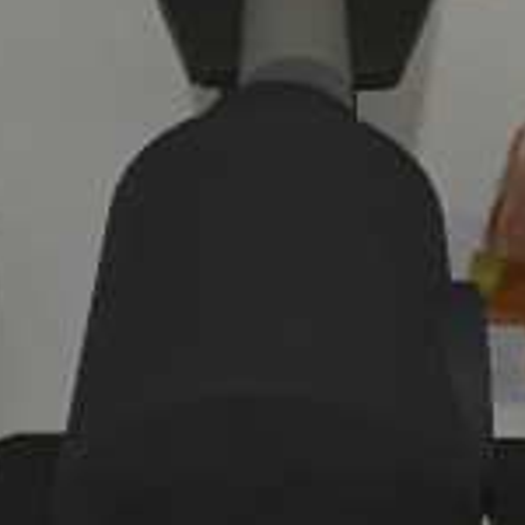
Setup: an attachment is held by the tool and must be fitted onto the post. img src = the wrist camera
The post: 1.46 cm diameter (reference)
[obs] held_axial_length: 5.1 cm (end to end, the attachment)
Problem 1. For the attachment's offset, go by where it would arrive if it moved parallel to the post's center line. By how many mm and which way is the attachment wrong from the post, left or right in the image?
2.0 mm left
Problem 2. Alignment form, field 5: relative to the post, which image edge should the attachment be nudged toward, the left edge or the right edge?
Right edge
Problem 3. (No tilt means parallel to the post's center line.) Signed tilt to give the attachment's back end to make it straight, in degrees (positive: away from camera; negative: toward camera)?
+2.5°
